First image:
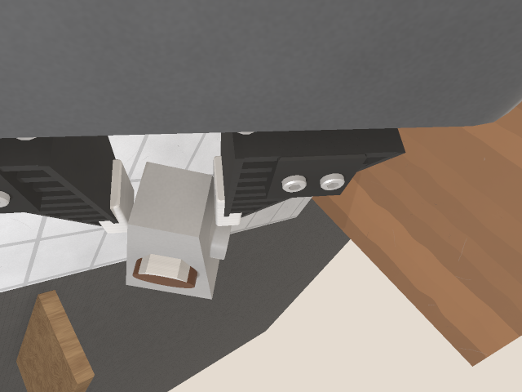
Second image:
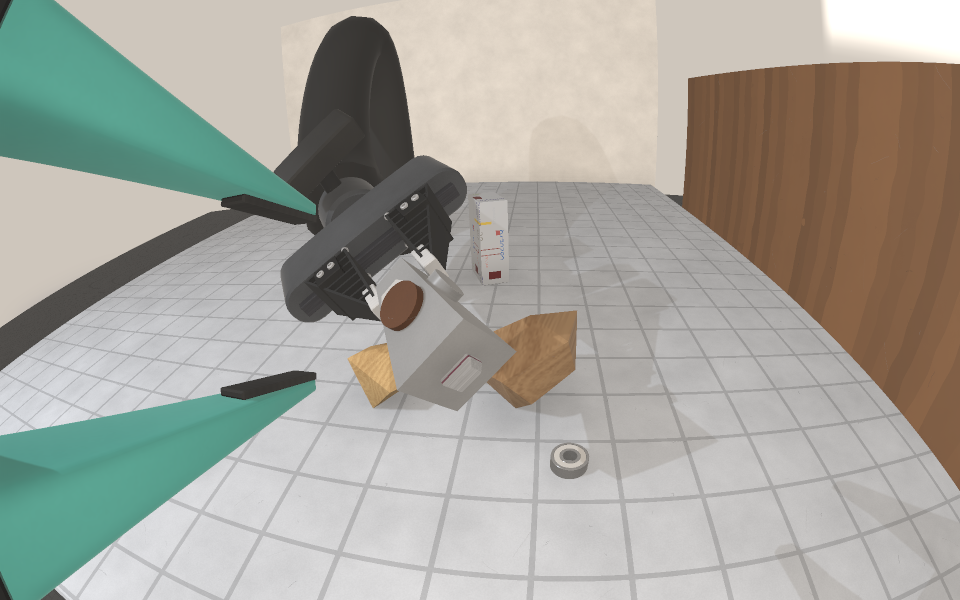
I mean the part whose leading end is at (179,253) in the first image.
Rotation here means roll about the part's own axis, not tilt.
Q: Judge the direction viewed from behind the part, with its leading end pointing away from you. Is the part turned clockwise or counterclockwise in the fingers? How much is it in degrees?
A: clockwise, 14°
